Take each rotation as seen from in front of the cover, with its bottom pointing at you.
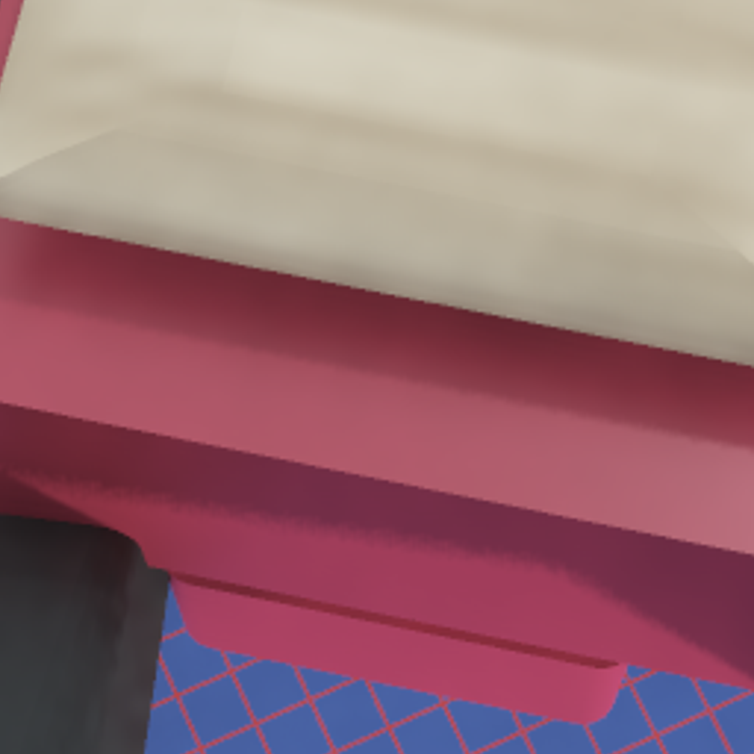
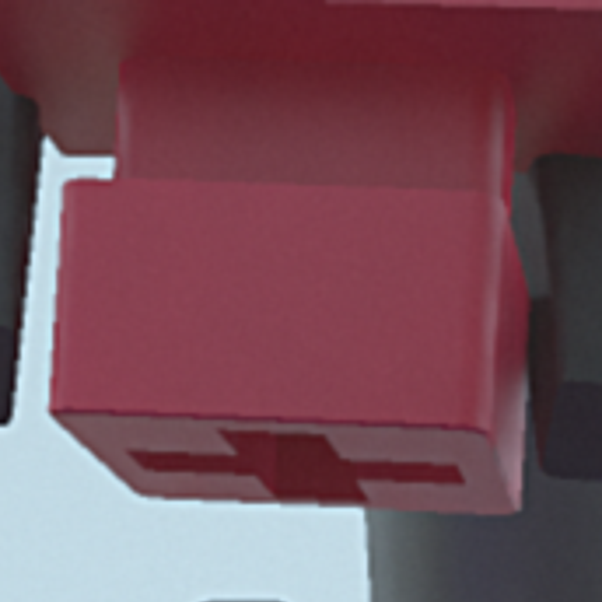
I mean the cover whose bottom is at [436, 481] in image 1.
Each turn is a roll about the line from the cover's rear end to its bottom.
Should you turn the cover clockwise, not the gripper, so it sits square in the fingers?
Yes
